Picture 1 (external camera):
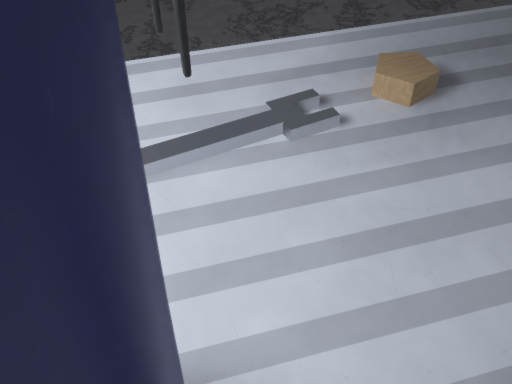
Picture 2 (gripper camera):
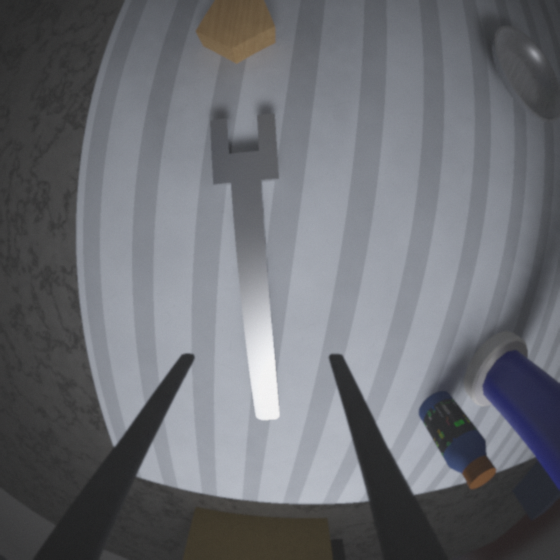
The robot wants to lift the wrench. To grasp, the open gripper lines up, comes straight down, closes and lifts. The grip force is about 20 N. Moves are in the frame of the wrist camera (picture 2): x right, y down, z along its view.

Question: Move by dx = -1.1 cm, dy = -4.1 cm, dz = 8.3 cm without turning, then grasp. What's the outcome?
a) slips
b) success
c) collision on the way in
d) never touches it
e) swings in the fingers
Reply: b

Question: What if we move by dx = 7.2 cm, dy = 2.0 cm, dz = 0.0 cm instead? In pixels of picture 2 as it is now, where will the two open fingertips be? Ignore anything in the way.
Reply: (346, 397) and (453, 382)

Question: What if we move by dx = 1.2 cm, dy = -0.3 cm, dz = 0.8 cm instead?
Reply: (223, 348) and (350, 346)
